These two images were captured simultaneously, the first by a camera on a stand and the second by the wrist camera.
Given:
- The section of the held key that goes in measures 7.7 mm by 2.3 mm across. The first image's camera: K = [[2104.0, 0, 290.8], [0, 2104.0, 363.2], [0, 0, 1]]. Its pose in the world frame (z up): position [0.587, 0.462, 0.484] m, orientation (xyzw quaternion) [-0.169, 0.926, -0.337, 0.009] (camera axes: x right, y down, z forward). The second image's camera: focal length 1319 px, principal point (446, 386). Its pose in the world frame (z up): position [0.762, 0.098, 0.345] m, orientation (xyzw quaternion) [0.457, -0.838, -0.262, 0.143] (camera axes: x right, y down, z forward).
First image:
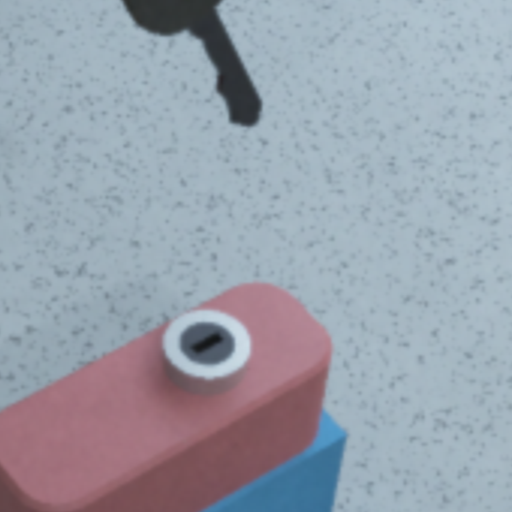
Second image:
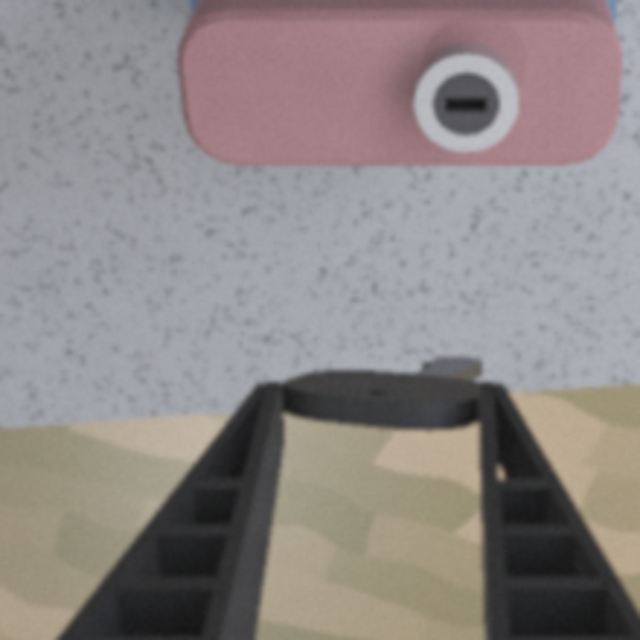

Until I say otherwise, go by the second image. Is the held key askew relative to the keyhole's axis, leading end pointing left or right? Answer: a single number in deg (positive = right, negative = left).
14
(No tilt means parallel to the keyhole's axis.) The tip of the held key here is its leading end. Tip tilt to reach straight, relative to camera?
28° toward the camera.
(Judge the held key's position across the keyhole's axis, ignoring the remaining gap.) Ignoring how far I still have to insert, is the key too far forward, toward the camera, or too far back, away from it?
It's too far back.
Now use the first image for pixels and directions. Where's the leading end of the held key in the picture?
(252, 123)
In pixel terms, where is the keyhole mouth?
(207, 343)
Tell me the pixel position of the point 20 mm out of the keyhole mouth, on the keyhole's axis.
(212, 288)
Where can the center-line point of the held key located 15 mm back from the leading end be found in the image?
(222, 65)
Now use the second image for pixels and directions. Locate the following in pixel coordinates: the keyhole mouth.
(466, 104)
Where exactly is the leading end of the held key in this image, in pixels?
(463, 363)
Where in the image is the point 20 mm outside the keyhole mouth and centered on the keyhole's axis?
(467, 146)
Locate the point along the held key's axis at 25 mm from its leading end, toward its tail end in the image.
(418, 383)
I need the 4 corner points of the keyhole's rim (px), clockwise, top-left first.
(445, 97), (487, 97), (487, 111), (445, 111)
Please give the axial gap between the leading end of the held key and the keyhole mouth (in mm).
81
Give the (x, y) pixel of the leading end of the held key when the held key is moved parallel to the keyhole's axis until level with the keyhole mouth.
(459, 142)
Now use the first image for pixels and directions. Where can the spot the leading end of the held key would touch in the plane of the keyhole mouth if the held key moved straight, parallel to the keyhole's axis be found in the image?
(223, 368)
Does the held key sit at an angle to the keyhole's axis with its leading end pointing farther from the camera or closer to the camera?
closer
